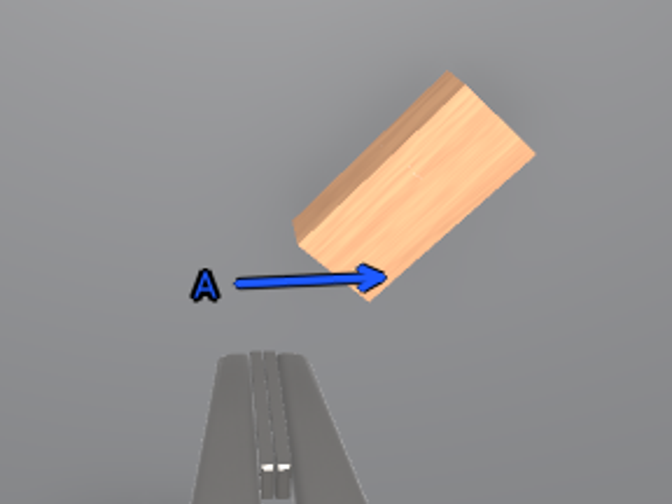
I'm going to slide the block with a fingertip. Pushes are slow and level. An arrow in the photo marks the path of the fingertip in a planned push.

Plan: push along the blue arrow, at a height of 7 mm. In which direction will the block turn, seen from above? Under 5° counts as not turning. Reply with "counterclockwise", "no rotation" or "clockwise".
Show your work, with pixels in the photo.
The push goes from (238, 283) to (380, 277).
In the photo, it goes mostly right.
The center of mass is at (406, 189).
The push's line passes below the center of mass.
Pushing right, below the center of mass, turns it counterclockwise.
Answer: counterclockwise
